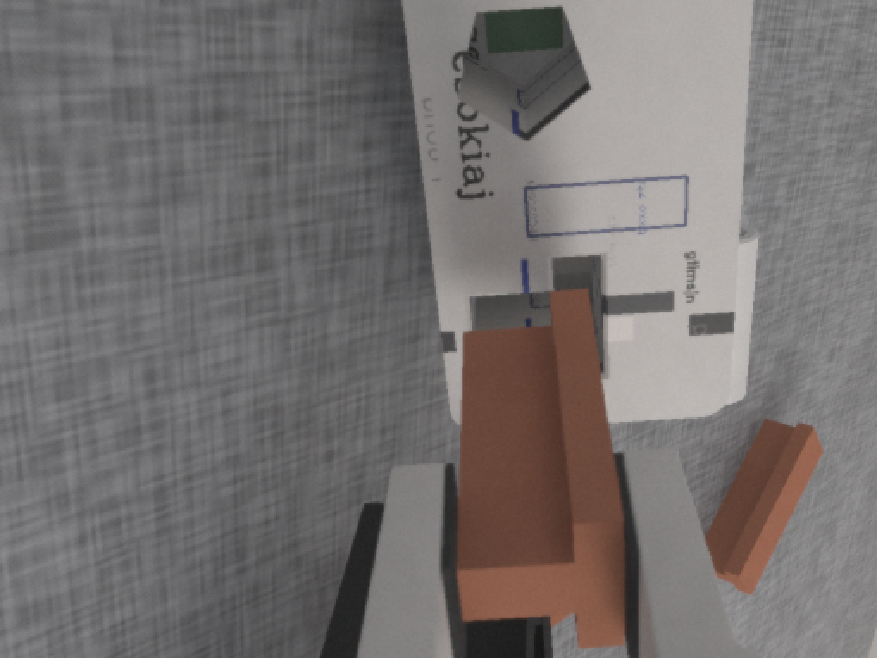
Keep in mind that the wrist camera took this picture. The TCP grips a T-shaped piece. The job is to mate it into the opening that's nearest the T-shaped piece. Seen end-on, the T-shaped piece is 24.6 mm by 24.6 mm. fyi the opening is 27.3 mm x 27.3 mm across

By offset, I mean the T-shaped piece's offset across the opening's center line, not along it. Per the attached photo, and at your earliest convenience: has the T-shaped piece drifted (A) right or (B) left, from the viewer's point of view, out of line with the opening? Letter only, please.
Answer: B
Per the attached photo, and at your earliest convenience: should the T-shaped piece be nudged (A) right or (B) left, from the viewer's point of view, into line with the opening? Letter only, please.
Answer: A
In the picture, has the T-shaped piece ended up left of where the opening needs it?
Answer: Yes
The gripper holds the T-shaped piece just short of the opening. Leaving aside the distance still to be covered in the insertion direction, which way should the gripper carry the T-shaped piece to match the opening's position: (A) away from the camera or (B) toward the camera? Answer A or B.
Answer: A
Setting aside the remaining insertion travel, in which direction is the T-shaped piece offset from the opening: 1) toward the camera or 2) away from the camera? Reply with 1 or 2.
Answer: 1
